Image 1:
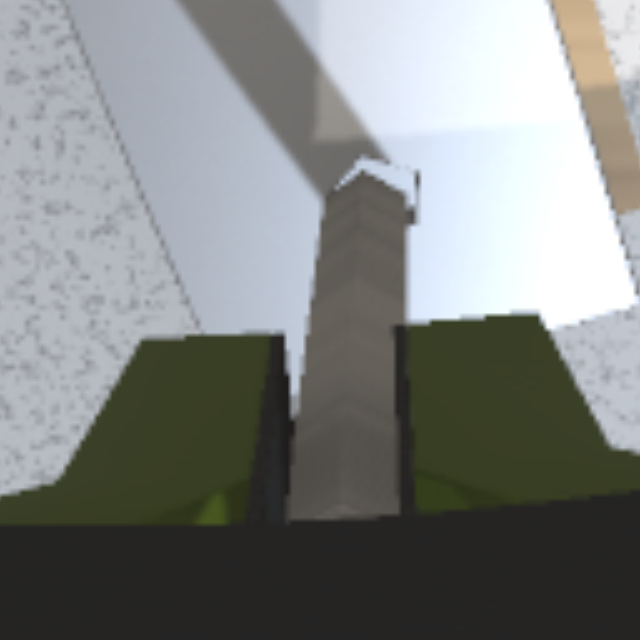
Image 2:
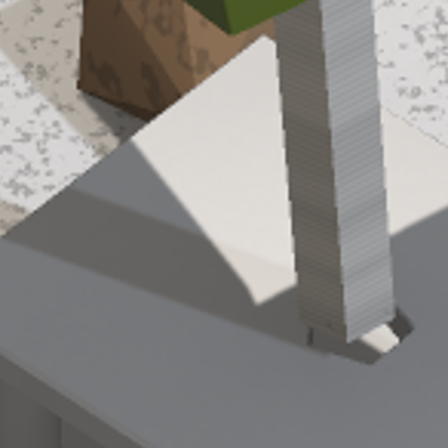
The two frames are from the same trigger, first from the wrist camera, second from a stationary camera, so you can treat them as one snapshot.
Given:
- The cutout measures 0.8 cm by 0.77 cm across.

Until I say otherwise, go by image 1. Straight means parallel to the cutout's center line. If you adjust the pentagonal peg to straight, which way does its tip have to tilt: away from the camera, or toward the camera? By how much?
Toward the camera, 4.9 degrees

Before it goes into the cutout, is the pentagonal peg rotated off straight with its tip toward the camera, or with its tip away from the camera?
It's rotated with its tip away from the camera.

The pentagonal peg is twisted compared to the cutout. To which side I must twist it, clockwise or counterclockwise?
Counterclockwise

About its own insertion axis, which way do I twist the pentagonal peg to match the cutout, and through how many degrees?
Counterclockwise, through 12.8 degrees.

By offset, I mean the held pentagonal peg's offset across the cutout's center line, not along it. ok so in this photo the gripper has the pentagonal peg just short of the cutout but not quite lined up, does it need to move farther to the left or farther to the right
farther to the right

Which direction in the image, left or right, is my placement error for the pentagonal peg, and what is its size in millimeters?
Left, 0.9 mm

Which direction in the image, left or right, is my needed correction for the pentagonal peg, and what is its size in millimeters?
Right, 0.9 mm

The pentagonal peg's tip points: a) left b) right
b
